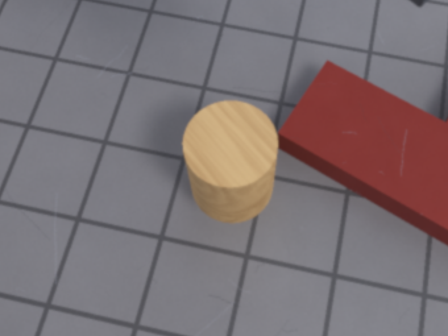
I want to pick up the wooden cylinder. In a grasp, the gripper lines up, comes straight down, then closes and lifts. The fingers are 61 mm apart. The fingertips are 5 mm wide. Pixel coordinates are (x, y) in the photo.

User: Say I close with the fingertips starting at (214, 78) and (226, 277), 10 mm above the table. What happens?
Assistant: It's held firmly, and lifts cleanly.
